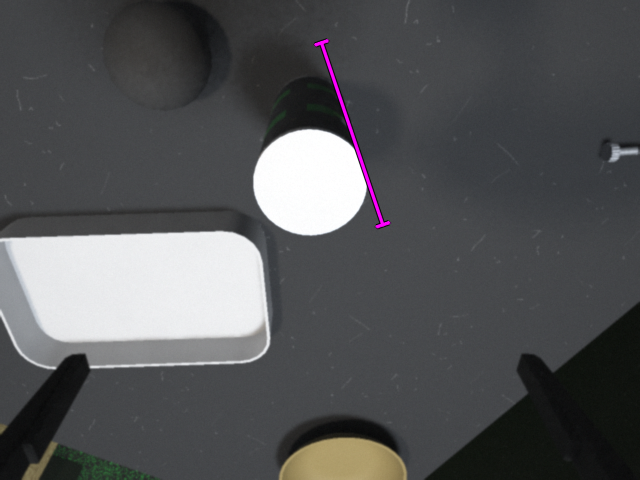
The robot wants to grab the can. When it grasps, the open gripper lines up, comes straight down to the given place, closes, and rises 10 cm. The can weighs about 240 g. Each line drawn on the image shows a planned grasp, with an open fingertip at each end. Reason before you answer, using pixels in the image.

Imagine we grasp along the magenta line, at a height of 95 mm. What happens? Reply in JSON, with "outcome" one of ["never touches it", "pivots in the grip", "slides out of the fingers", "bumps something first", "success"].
Open fingertips: [321, 42] and [382, 224]
Way in: clear.
The fingers overlap it by 39 mm from their tips.
They meet a corner or a slope.
That's too steep for friction to hold.
Answer: {"outcome": "slides out of the fingers"}
